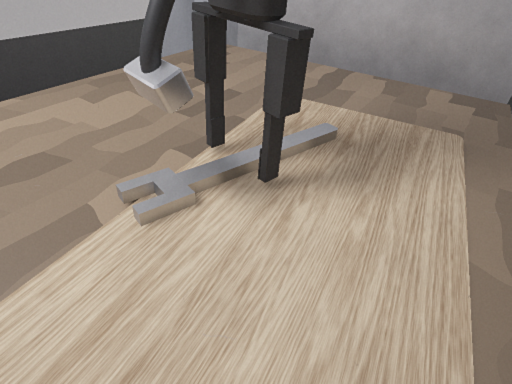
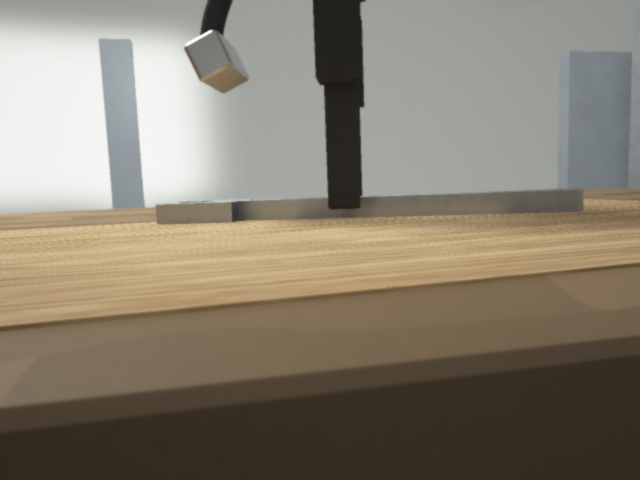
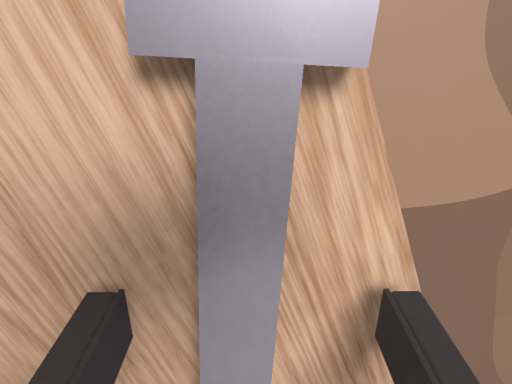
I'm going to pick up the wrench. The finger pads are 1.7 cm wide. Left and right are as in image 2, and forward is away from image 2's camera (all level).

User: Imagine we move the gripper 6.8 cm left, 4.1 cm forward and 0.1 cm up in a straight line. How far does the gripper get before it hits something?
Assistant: About 5.2 cm
